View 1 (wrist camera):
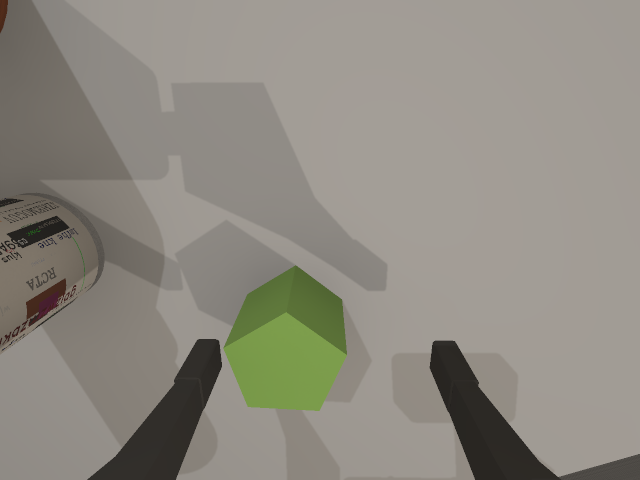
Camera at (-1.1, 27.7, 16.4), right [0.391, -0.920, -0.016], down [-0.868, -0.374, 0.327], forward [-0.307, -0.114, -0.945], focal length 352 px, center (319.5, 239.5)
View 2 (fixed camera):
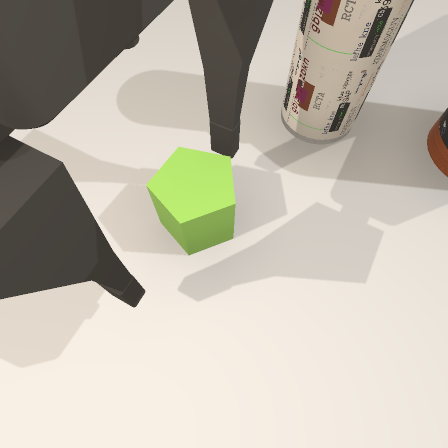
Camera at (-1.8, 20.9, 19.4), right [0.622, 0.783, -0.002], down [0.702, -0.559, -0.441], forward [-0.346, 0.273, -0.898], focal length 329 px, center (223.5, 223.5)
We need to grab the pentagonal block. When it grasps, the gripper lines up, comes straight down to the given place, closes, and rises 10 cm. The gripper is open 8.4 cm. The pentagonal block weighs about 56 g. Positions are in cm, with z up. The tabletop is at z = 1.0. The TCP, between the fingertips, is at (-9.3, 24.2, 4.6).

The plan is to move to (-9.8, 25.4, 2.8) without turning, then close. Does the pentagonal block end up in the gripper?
Yes.

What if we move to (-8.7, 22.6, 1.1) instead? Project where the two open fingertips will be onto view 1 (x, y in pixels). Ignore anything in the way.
(274, 310) and (444, 310)

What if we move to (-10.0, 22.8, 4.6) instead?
(248, 377) and (452, 378)
